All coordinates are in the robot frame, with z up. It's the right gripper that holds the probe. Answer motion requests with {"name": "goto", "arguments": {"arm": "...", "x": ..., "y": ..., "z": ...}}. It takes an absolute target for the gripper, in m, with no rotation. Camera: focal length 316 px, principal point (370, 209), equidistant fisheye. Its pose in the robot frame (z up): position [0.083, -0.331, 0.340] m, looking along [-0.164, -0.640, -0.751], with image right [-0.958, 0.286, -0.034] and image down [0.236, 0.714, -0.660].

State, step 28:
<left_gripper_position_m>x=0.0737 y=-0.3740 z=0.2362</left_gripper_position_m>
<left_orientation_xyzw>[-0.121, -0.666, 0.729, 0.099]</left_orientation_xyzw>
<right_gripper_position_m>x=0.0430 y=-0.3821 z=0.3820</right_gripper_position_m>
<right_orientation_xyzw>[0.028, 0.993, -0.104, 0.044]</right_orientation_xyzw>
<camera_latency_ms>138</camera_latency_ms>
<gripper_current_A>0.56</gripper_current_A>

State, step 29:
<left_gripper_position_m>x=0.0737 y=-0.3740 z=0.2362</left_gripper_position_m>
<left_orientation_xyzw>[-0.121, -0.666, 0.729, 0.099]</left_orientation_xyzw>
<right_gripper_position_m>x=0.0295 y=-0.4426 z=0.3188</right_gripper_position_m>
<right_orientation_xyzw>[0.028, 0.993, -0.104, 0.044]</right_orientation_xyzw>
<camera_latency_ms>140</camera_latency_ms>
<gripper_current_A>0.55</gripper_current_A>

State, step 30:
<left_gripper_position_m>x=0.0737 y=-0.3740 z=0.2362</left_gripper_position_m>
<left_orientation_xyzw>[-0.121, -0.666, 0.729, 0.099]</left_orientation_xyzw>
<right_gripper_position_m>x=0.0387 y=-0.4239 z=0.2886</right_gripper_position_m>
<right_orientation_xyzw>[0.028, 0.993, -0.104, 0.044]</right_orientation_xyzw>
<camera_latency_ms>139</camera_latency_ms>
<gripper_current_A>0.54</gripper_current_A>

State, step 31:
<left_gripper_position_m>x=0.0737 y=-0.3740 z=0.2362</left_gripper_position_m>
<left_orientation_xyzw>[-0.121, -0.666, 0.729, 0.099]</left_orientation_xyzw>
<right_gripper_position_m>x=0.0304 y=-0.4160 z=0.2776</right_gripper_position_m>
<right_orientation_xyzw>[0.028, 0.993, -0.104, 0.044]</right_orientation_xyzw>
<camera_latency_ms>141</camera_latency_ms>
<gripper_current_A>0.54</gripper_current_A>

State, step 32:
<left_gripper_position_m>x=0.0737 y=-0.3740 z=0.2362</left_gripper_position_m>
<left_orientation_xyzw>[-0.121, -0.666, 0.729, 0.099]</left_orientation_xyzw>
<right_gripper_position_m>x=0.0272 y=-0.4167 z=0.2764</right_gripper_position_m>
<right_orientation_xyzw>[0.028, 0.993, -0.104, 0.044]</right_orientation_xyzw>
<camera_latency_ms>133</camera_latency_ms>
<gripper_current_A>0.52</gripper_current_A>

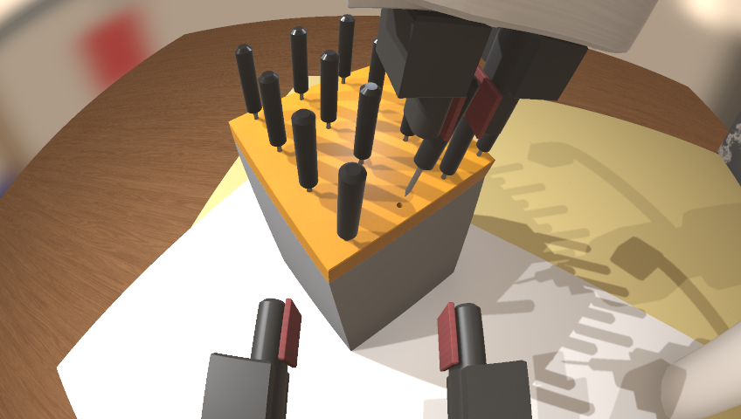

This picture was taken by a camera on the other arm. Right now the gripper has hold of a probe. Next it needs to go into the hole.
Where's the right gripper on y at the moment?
-0.4167 m
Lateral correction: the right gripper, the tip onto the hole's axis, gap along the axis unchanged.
{"name": "goto", "arguments": {"arm": "right", "x": 0.0272, "y": -0.4184, "z": 0.2768}}
